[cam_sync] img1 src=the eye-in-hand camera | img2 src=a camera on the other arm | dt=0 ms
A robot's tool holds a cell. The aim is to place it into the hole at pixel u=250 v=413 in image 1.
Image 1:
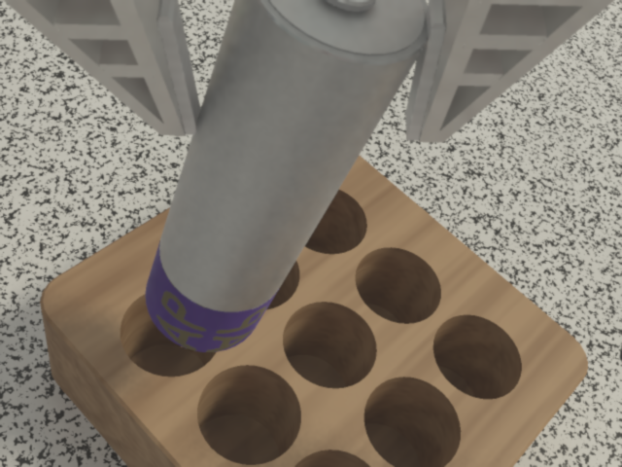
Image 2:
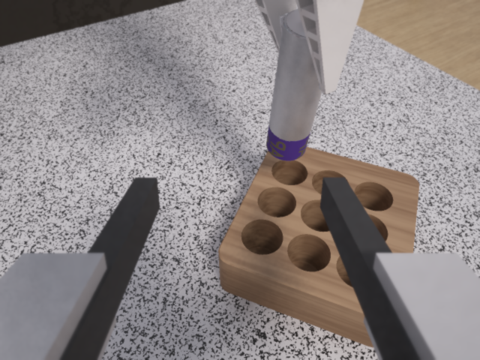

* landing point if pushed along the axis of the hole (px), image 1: (192,368)
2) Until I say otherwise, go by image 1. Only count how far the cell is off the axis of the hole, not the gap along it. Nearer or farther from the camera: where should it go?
nearer
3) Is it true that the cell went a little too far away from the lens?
Yes
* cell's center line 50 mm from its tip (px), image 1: (287,114)
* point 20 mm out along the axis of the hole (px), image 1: (265,370)
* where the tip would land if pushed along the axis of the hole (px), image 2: (280,181)
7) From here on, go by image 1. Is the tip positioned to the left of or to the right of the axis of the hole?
left
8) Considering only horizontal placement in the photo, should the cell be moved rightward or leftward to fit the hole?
It should be moved rightward.
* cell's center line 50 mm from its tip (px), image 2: (302,67)
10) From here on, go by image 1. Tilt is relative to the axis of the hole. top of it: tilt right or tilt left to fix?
left
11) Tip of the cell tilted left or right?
Left
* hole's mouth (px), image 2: (276,201)
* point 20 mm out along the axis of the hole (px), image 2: (280,177)
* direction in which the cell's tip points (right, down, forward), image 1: [-0.32, 0.54, 0.78]
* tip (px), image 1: (204,299)
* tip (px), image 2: (286,145)
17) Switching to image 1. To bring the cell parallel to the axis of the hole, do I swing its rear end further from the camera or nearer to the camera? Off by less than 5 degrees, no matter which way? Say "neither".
neither
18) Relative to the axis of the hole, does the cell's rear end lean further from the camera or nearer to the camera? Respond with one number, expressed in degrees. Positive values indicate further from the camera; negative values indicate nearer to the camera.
0
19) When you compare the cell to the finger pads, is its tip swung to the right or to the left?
left
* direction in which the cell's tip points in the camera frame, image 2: [-0.03, 0.57, 0.82]
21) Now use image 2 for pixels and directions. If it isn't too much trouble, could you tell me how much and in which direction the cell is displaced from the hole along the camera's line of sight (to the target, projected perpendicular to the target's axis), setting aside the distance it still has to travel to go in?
15.3 mm away from the camera
